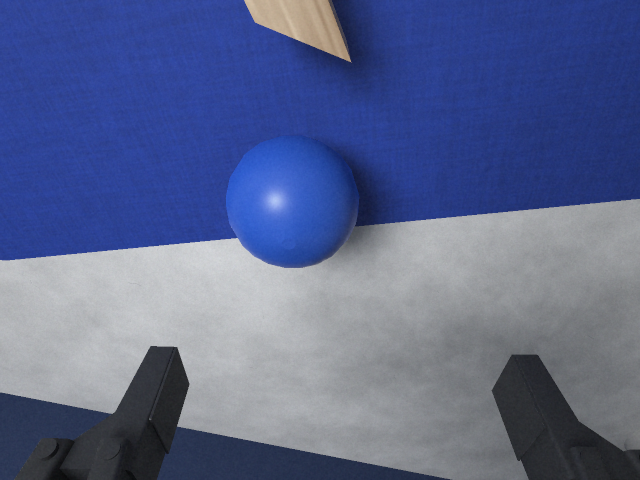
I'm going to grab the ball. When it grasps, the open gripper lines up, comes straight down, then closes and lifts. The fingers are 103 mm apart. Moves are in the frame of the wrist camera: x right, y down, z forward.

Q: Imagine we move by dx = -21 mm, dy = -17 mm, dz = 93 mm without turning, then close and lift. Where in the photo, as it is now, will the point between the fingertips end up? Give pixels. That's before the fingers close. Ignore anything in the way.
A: (296, 283)

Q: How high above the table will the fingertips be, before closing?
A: 44 mm

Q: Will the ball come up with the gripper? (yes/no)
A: no

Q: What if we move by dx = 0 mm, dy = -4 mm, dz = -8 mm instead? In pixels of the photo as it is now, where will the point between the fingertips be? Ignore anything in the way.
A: (345, 364)

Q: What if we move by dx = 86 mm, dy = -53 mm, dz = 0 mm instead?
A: (607, 207)

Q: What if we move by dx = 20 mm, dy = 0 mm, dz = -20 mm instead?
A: (421, 394)

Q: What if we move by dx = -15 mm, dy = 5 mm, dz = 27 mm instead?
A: (300, 359)
